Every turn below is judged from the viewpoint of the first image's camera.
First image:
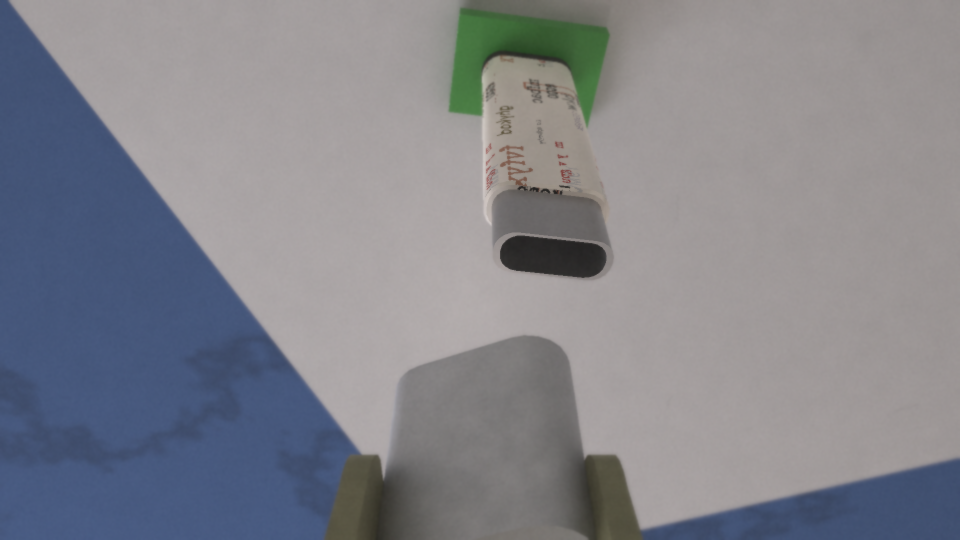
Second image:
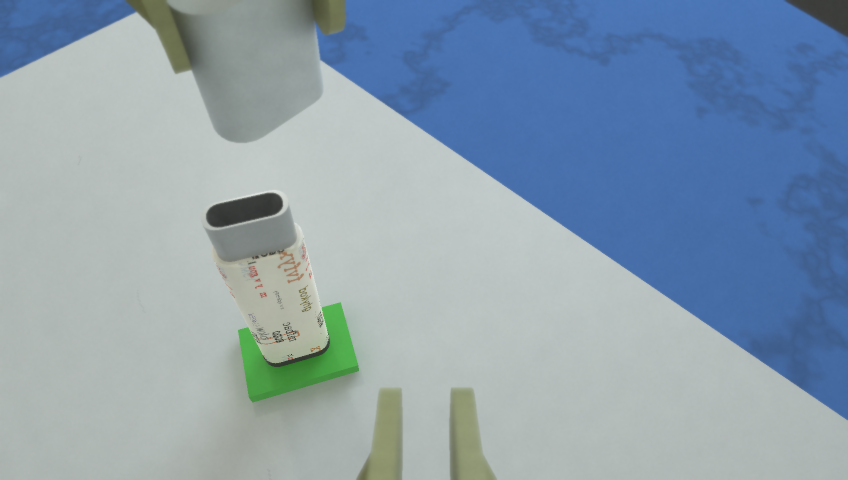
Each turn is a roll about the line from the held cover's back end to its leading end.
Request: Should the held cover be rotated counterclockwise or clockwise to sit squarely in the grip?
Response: clockwise
